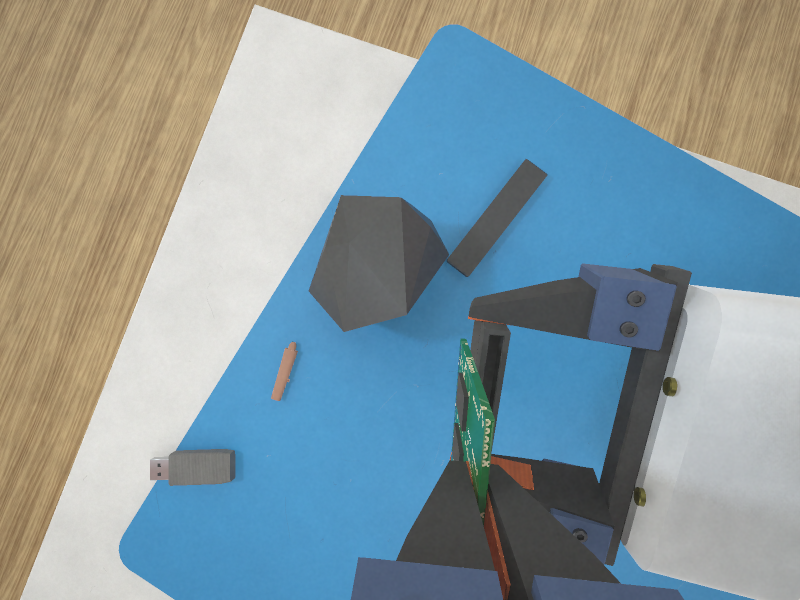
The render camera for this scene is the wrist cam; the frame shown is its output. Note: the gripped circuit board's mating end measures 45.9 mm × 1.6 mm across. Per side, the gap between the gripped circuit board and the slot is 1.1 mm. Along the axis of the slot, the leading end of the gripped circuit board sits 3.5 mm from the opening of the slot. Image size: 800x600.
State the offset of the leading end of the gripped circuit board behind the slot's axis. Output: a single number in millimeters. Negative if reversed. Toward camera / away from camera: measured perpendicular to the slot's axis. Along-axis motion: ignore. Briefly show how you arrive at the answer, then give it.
Leading end at (457, 414), slot at (485, 413)
Gap along the axis ≈ 3.5 mm
Pushed straight in, it lands at (456, 408)
Its miss has a component of 8.7 px toward the viewer
Scale that way ≈ 3.11 px/mm
Offset = 8.7 / 3.11 = 2.8 mm
So: -2.8
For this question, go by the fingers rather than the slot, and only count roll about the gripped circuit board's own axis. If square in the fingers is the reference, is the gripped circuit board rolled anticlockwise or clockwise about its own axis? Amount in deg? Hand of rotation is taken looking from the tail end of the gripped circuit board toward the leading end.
Anticlockwise, 2 deg
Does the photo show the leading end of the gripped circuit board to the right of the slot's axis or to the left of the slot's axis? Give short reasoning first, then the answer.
Leading end at (457, 414), slot at (485, 413)
Gap along the axis ≈ 3.5 mm
Pushed straight in, it lands at (456, 408)
Its miss has a component of 27.4 px to the left
Scale that way ≈ 3.44 px/mm
Offset = 27.4 / 3.44 = 8.0 mm
So: Left
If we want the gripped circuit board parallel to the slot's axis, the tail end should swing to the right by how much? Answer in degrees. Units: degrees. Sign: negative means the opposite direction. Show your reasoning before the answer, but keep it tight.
Leading end at (457, 414)
20 mm back along its center line: (464, 458)
If it were straight, that would be at (461, 458)
The difference has a component of 3.2 px to the right
At about 4.27 px/mm, that's 3.2 / 4.27 = 0.7 mm
Its tail end leans asin(0.7 / 20) = 2° that way, so its leading end points to the left
So: -2
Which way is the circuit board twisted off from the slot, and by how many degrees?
Counterclockwise, 3°
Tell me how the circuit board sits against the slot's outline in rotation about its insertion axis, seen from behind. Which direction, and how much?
Counterclockwise, 3 degrees
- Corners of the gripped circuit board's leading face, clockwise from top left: (460, 339), (466, 339), (454, 483), (448, 483)
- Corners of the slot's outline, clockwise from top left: (490, 335), (504, 336), (480, 485), (468, 483)
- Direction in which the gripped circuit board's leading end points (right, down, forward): [0.05, -0.22, 0.97]
